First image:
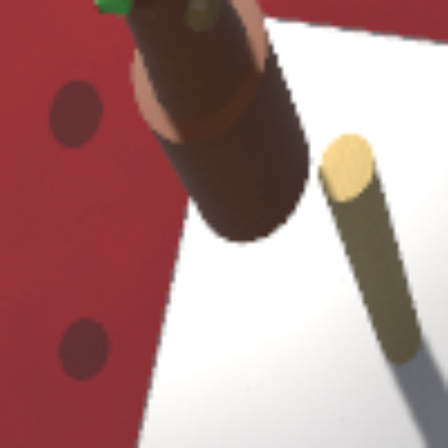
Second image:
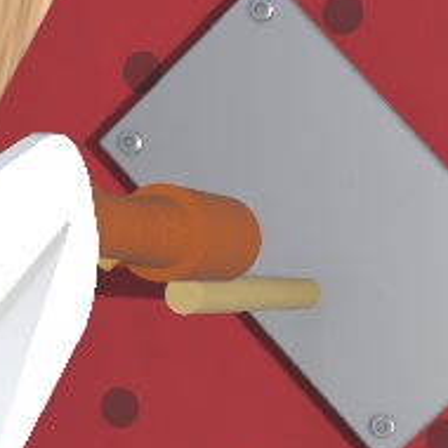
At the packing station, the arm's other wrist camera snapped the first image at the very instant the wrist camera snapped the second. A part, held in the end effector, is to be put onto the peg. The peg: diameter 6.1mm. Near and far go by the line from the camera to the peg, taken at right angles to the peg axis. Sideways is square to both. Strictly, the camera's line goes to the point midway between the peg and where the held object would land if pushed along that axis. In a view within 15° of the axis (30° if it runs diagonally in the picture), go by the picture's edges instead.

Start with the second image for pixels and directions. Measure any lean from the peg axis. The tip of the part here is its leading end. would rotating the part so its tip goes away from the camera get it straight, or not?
no
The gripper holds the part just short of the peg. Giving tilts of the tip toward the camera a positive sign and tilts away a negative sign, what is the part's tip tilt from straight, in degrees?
-2°
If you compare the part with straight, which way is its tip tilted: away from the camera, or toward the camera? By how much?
Away from the camera, 2 degrees
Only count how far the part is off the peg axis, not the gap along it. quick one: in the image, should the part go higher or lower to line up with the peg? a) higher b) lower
b
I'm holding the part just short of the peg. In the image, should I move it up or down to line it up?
down
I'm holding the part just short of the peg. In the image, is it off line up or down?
up
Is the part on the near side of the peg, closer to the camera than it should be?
Yes
